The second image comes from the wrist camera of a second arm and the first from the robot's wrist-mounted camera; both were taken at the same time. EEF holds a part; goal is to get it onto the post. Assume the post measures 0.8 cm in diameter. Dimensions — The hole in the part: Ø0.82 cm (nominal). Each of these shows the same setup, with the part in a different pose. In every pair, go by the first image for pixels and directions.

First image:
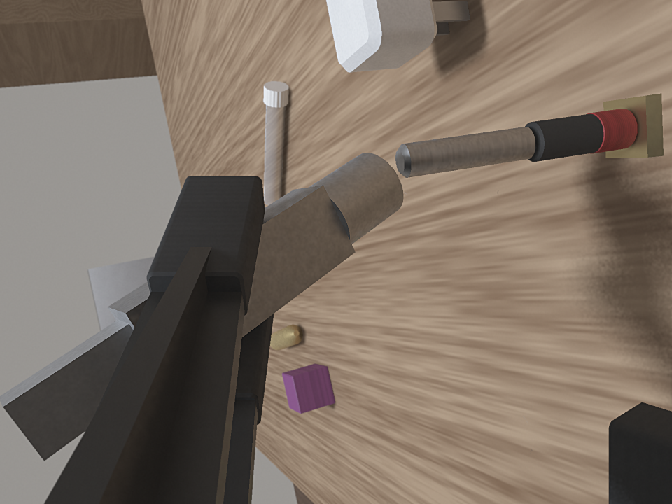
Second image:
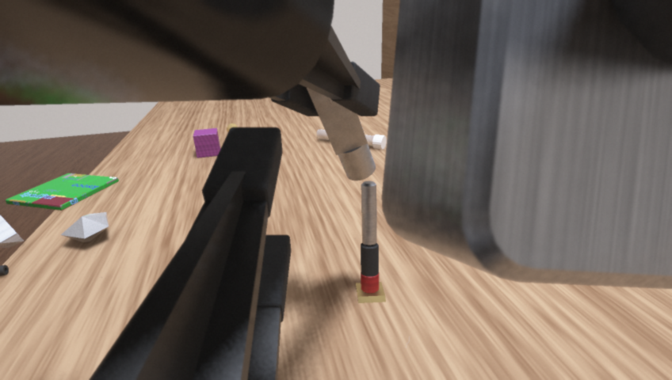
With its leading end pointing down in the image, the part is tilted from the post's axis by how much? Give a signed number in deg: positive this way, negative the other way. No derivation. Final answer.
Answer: -20
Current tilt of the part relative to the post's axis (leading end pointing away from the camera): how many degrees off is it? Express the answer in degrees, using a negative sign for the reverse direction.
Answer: +21
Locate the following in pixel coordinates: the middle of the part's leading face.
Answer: (378, 182)
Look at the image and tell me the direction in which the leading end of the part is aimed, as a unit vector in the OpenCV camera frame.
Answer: [0.71, -0.52, 0.48]

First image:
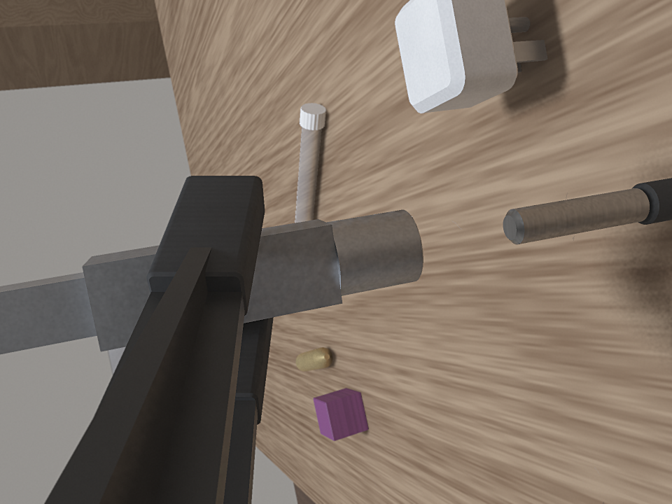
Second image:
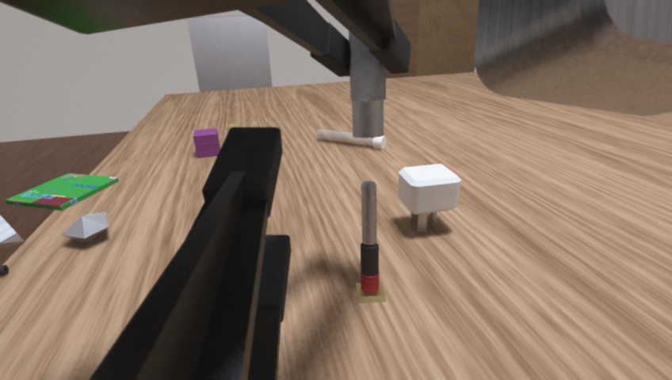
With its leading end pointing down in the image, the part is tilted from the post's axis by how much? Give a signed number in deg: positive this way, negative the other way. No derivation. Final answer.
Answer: 0
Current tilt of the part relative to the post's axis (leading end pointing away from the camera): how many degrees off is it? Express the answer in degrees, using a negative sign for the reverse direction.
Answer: 0
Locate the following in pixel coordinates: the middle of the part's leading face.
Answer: (409, 245)
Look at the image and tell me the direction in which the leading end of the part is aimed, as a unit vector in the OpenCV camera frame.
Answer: [0.96, -0.17, 0.23]

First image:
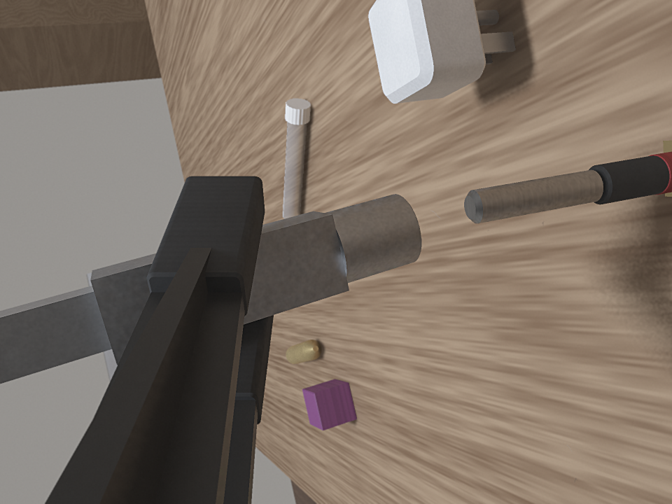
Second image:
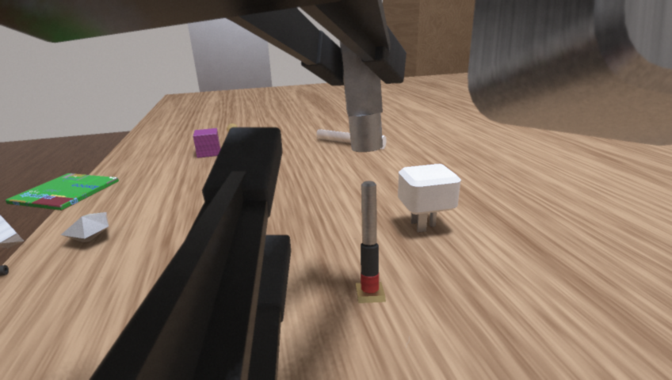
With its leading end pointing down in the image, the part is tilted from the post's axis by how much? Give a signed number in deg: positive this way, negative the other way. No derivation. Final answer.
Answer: -5
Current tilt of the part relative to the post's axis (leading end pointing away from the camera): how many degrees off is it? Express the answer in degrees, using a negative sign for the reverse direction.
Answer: +5
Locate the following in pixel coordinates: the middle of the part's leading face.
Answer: (403, 228)
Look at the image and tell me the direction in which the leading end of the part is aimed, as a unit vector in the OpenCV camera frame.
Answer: [0.91, -0.27, 0.32]
